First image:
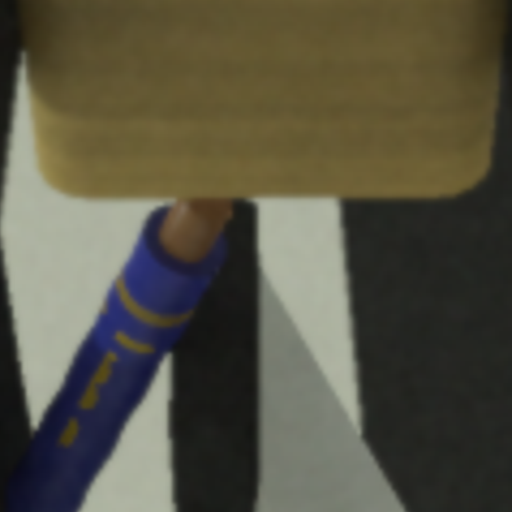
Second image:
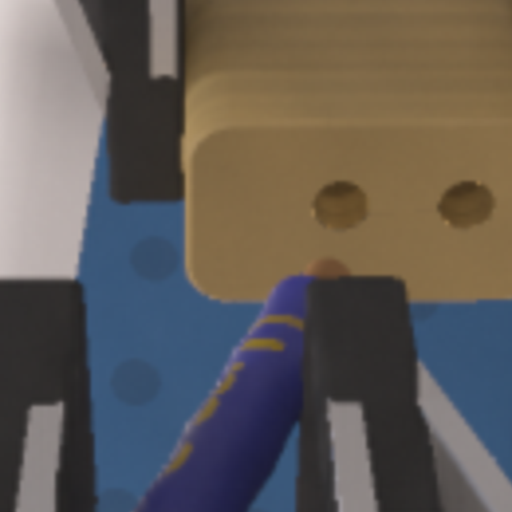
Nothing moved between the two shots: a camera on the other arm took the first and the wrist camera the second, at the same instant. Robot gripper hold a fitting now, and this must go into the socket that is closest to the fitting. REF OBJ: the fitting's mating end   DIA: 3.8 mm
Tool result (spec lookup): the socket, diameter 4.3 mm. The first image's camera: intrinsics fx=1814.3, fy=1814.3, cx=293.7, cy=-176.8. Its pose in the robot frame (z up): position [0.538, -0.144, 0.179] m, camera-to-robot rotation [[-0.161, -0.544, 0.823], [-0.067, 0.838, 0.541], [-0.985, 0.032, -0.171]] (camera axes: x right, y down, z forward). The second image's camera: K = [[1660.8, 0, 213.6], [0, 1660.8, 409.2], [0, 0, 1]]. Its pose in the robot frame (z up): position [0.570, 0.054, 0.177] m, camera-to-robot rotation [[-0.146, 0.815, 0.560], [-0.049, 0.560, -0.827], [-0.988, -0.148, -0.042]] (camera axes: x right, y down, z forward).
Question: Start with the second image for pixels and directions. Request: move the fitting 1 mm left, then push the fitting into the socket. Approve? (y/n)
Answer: No. That move goes the wrong way. Tilt the fitting's tail end 21° right and 5° away from the camera, pivoting on its tip. Move the fitting 1 mm right. Then slide it straight in.
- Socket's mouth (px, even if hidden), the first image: [225, 115]
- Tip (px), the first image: [207, 198]
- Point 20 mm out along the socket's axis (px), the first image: [230, 299]
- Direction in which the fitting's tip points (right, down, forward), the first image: [0.37, -0.74, -0.55]
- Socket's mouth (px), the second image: [341, 206]
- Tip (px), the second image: [330, 278]
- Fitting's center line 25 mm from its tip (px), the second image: [209, 485]
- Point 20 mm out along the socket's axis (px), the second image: [361, 365]
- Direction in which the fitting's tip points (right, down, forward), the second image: [0.36, -0.58, 0.74]
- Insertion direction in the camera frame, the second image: [-0.01, -0.64, 0.77]
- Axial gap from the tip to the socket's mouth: 9 mm
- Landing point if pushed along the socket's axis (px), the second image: [322, 211]
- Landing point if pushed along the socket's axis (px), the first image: [204, 110]
